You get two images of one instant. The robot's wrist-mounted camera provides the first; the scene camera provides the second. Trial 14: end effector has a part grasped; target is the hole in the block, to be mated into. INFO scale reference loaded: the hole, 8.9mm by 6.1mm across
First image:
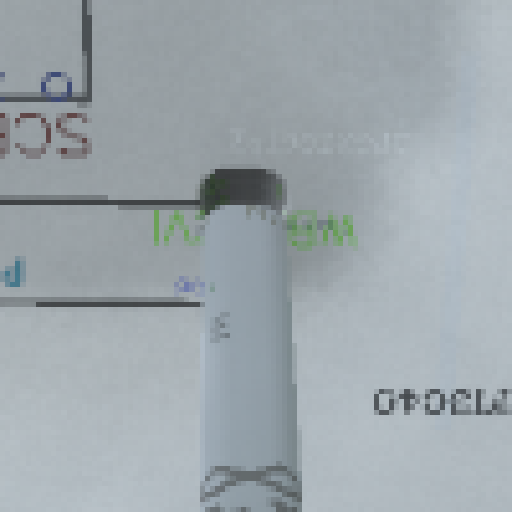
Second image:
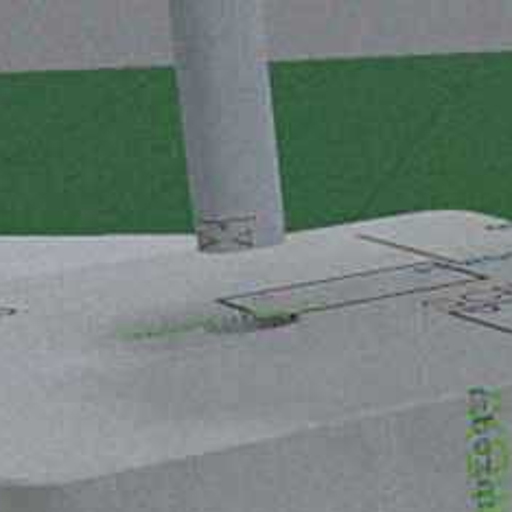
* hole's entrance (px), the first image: (243, 198)
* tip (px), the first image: (244, 231)
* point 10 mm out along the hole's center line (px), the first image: (244, 240)
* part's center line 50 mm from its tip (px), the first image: (250, 495)
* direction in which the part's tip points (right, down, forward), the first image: [-0.02, -0.57, 0.82]
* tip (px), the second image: (241, 245)
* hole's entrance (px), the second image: (252, 323)
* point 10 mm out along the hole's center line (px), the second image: (240, 217)
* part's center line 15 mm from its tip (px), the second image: (223, 81)
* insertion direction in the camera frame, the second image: [0.04, 0.95, 0.32]
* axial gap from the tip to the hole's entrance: 7 mm
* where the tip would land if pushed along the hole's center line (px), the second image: (250, 322)
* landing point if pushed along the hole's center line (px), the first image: (243, 200)
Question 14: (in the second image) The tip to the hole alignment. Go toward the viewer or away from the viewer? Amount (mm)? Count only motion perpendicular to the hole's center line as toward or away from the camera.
0 mm
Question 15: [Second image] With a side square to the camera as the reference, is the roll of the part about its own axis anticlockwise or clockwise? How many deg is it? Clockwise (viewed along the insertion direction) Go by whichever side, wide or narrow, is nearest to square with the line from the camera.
anticlockwise, 24 deg
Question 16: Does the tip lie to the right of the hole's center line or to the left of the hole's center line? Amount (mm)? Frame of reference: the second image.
0 mm
